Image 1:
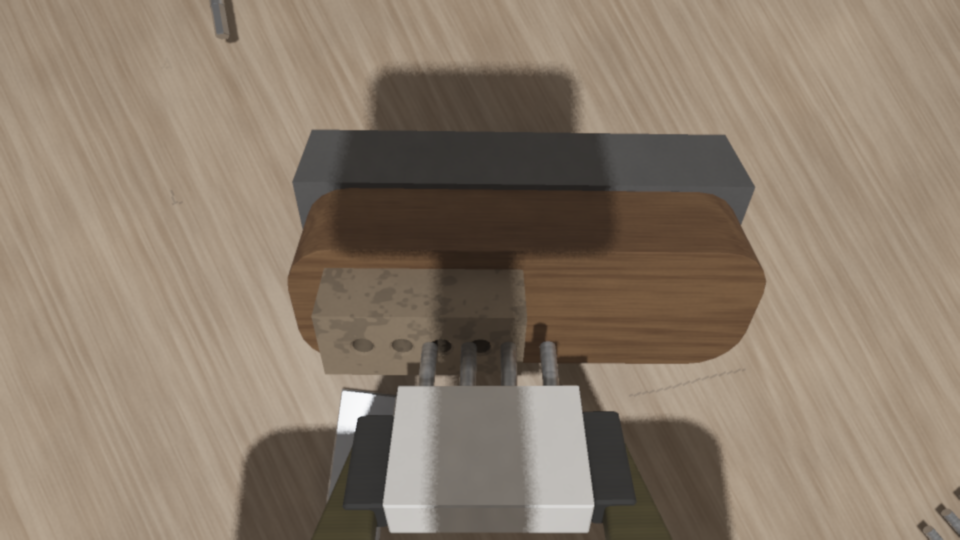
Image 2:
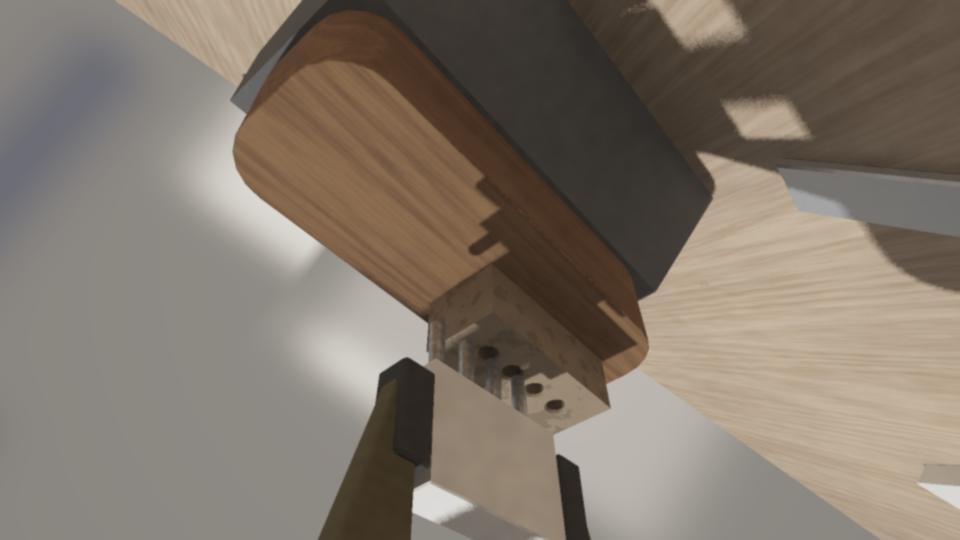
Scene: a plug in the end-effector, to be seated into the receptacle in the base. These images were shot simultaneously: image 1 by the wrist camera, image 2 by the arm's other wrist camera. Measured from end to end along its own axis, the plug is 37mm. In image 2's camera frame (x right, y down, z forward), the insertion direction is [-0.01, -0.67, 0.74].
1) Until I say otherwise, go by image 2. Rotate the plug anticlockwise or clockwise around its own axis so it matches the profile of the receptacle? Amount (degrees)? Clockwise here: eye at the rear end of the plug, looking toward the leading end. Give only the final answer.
clockwise, 2°
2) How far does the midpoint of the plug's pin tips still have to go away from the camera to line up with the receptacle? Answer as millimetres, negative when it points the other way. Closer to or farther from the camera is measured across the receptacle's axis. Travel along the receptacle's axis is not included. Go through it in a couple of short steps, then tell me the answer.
Image 2: leading end at (479, 353), receptacle at (523, 381)
Image 1: leading end at (488, 346), receptacle at (421, 347)
Let g be the gap along the axis, d the offset away from image 2's camera, and s the offset to the right in image 2
s ≈ -9.0 mm
In image 2 it looks -6.2 mm out along the axis: 0.79 g + 0.61 d + 0.02 s = -6.2
In image 1 it looks -1.1 mm out along the axis: 0.76 g - 0.35 d + 0.55 s = -1.1
Solving: g = 0.3 mm, d = -10.3 mm
Answer: +10.3
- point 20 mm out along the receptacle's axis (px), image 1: (414, 431)
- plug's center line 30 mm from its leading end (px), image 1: (488, 482)
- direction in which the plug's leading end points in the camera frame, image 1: [0.01, -0.67, 0.74]
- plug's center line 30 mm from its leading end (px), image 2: (482, 490)
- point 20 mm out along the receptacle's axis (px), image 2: (529, 464)
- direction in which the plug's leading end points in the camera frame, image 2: [-0.02, -0.68, 0.73]
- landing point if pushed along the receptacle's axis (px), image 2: (479, 352)
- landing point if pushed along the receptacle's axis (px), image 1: (488, 345)
